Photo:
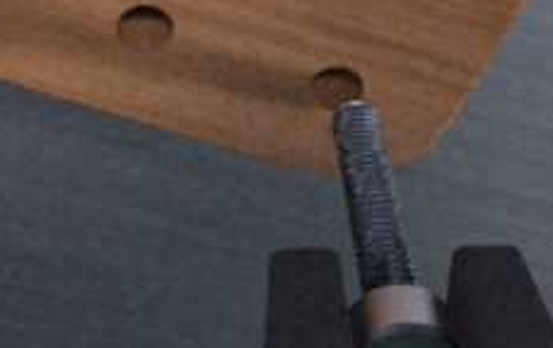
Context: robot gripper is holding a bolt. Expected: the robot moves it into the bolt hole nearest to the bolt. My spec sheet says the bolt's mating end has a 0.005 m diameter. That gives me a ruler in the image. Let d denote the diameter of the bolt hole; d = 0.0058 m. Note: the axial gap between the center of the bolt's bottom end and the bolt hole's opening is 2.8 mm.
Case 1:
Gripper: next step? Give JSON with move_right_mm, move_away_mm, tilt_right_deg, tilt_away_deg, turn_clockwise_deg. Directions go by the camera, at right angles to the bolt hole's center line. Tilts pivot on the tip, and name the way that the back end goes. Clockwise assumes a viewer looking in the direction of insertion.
{"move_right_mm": -1.4, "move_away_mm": -2.0, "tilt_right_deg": 0, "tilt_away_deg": 3, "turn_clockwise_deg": 0}
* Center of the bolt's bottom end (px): (355, 118)
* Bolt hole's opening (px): (335, 88)
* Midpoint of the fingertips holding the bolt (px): (391, 303)
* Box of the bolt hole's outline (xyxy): [307, 66, 363, 111]
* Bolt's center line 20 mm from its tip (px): (381, 248)
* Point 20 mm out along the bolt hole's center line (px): (359, 222)
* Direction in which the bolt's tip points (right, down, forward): [-0.02, -0.47, 0.88]
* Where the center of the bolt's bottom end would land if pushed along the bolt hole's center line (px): (351, 101)
